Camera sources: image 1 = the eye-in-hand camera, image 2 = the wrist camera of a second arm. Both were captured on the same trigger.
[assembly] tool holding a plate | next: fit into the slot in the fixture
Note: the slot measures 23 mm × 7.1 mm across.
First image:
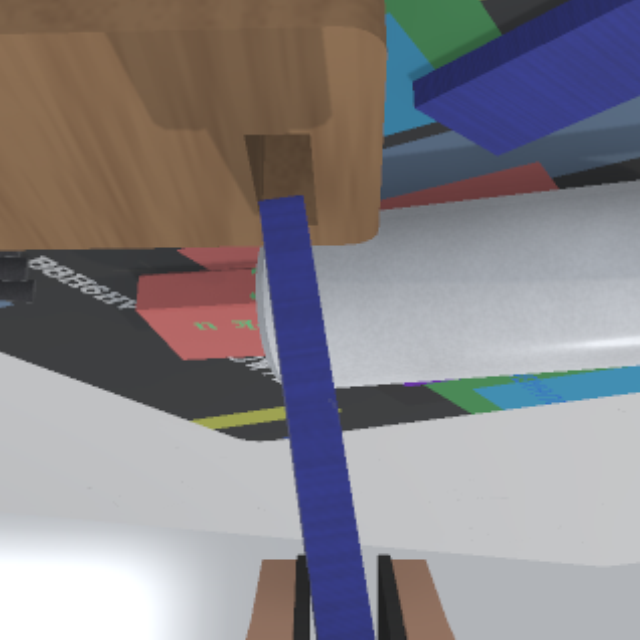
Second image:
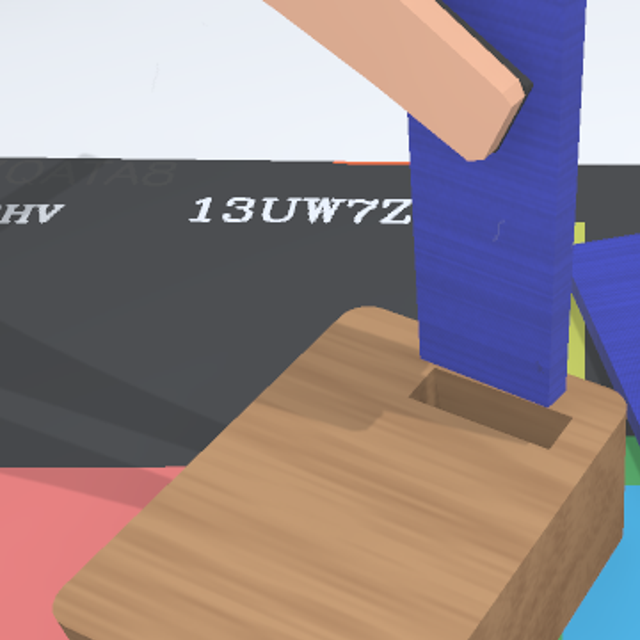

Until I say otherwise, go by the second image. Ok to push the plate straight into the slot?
Not yet. Tilt the plate's back end 4.7° to the left and 7.2° nearer to the camera, pivoting on its tip. Roll it 2.2° anticlockwise, as seen from its back end. Then slide it straight in.
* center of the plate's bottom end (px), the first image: (283, 237)
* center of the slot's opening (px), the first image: (284, 184)
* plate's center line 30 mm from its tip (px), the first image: (323, 509)
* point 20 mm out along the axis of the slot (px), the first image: (281, 349)
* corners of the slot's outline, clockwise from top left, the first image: (243, 135), (310, 133), (317, 225), (262, 226)
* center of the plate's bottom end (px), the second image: (492, 375)
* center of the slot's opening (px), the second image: (490, 407)
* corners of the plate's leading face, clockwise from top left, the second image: (420, 359), (439, 344), (565, 392), (548, 409)
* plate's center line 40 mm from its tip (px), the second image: (492, 84)
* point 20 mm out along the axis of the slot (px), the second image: (478, 294)
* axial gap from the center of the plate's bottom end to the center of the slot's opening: 6 mm
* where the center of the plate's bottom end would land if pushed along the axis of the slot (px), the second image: (495, 409)
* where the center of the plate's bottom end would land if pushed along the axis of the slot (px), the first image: (284, 187)

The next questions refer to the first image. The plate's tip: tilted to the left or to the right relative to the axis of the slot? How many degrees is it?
left, 8.5°

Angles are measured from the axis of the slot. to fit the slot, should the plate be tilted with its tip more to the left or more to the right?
right
